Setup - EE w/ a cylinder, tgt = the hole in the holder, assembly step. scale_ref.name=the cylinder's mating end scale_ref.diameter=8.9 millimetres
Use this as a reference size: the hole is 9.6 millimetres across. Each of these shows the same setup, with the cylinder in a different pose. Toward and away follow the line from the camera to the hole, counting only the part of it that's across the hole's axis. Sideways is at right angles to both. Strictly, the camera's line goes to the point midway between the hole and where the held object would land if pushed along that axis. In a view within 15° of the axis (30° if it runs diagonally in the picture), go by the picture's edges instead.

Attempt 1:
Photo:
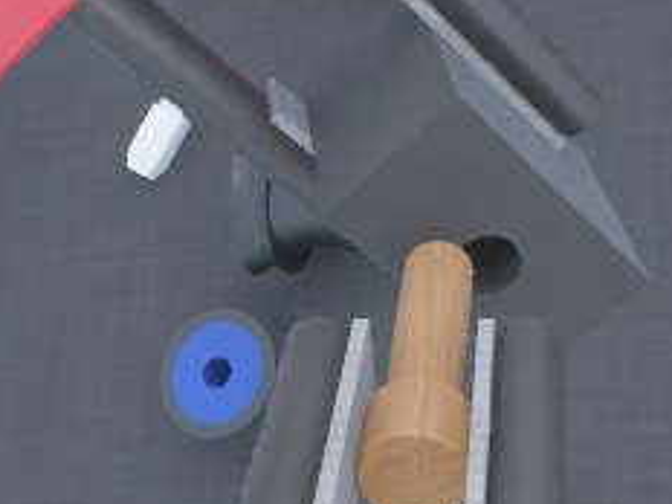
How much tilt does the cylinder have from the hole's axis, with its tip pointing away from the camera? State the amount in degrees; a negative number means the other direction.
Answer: 6
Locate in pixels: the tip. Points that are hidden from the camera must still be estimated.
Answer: (439, 270)

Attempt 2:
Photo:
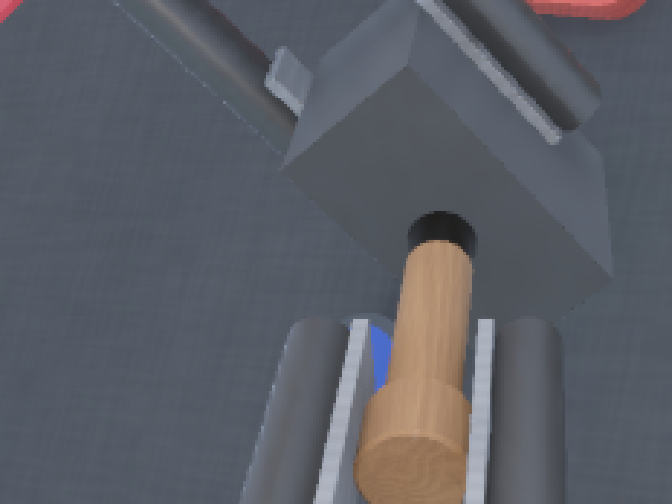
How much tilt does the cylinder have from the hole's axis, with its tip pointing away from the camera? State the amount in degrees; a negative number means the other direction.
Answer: 0
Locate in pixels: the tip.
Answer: (439, 270)

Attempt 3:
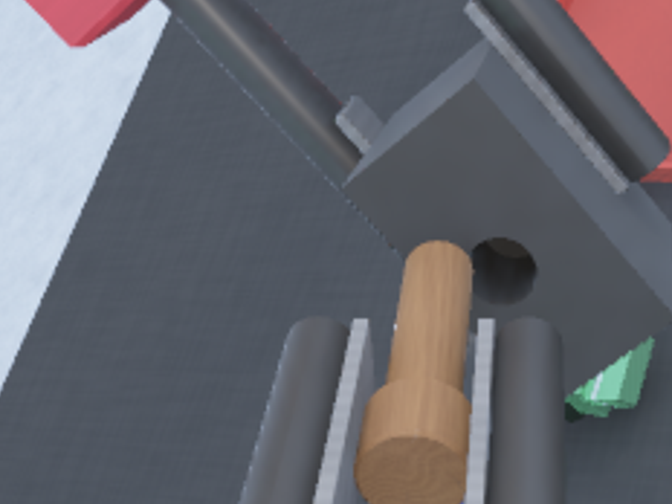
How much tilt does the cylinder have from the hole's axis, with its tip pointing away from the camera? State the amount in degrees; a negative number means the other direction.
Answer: -8
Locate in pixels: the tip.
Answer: (439, 270)

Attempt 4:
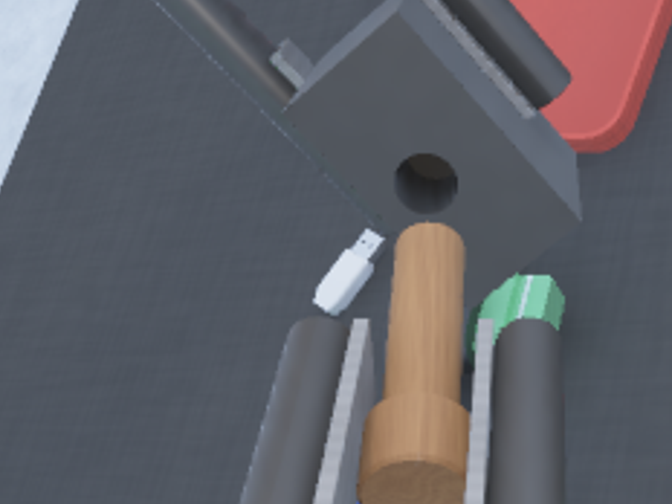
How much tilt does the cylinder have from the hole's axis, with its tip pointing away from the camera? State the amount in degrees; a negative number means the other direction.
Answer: -17
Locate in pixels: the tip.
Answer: (430, 249)

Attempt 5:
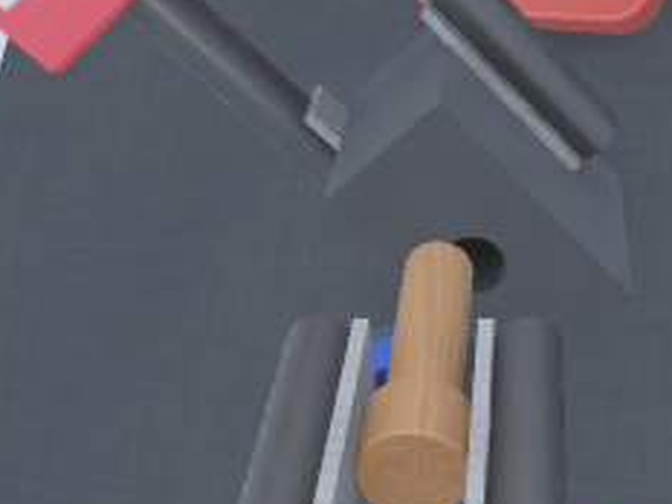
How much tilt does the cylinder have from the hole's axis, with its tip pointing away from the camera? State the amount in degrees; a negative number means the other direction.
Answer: 0
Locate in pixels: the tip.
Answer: (439, 271)

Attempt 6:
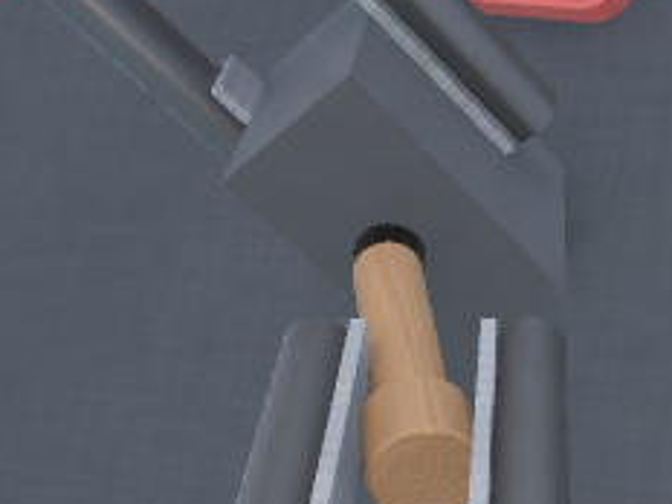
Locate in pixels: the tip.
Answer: (387, 272)

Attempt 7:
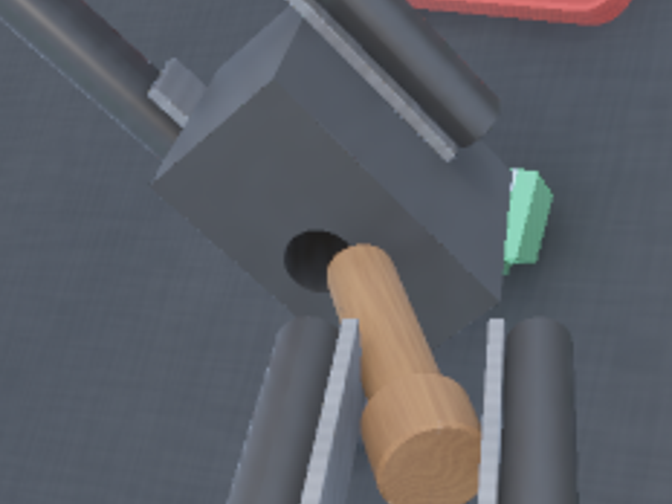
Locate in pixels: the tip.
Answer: (360, 275)
